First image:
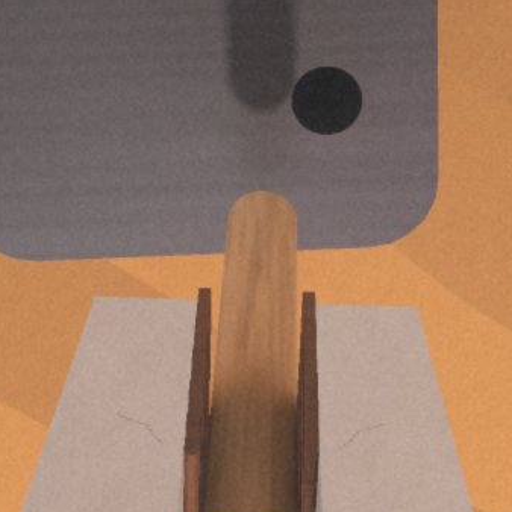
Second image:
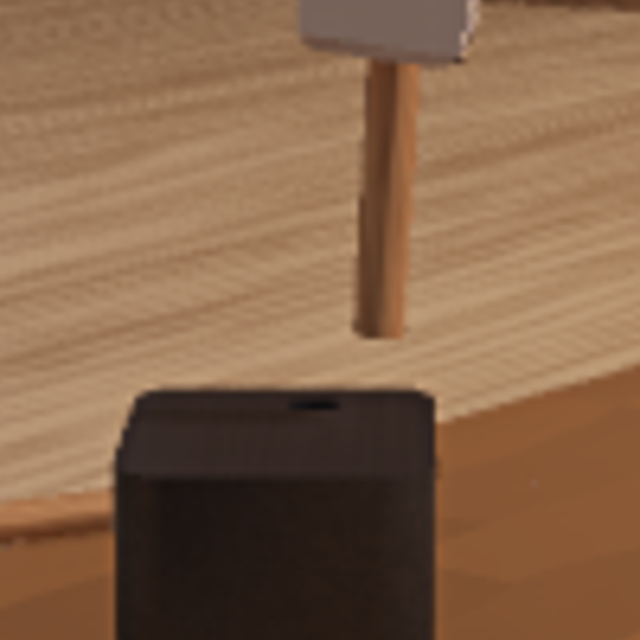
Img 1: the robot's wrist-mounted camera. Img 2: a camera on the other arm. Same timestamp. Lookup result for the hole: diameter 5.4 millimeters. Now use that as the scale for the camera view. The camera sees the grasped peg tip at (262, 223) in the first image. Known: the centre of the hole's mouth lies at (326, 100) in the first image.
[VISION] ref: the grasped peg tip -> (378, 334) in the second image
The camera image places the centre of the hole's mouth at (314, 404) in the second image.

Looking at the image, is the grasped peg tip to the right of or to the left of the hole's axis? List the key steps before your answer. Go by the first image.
Tip at (262, 223), hole at (326, 100)
Gap along the axis ≈ 8.2 mm
Pushed straight in, it lands at (263, 184)
Its miss has a component of 65.4 px to the left
Scale that way ≈ 13.17 px/mm
Offset = 65.4 / 13.17 = 5.0 mm
=> left
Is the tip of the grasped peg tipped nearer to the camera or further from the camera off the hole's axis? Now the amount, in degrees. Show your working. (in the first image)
If it were straight, the grasped peg would be seen about 21° from end-on
It's seen about 24° from end-on
Its tail end leans 24 - 21 = 3° further from the camera, so its tip points nearer to the camera
=> nearer, 3°
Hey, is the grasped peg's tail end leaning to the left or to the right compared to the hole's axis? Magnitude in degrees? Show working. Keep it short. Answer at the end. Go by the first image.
Tip at (262, 223)
30 mm back along its center line: (252, 441)
If it were straight, that would be at (256, 417)
The difference has a component of 5.1 px to the left
At about 17.82 px/mm, that's 5.1 / 17.82 = 0.3 mm
Its tail end leans asin(0.3 / 30) = 1° that way, so its tip points to the right
=> left, 1°
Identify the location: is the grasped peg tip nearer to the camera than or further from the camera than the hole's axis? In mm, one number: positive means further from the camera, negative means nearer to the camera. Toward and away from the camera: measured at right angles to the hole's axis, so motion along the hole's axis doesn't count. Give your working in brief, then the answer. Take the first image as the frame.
The first image: tip at (262, 223), hole at (326, 100)
The second image: tip at (378, 334), hole at (314, 404)
Let g be the gap along the axis, d the offset away from the first image's camera, and s the offset to the right in the first image
s ≈ -5.0 mm
In the first image it looks 8.3 mm out along the axis: 0.29 g + 0.95 d + 0.06 s = 8.3
In the second image it looks 6.8 mm out along the axis: 0.97 g - 0.01 d + 0.23 s = 6.8
Solving: g = 8.3 mm, d = 6.5 mm
=> 6.5
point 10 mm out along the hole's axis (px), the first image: (330, 143)
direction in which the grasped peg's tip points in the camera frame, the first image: [-0.01, -0.45, 0.89]
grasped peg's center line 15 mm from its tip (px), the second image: (387, 178)
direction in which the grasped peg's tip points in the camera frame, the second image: [-0.04, 0.93, 0.37]
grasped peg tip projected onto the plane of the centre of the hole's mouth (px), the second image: (378, 416)
